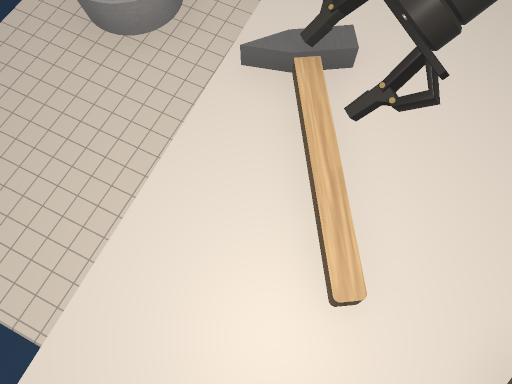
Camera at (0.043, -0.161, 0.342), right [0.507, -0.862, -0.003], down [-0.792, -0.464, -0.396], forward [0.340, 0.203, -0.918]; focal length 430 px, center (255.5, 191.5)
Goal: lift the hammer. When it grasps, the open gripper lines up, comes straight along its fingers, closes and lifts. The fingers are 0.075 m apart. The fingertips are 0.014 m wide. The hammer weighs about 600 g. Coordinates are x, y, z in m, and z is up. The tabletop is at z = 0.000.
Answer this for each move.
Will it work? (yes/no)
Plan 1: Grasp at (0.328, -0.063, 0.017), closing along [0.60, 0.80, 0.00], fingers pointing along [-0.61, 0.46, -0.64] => yes
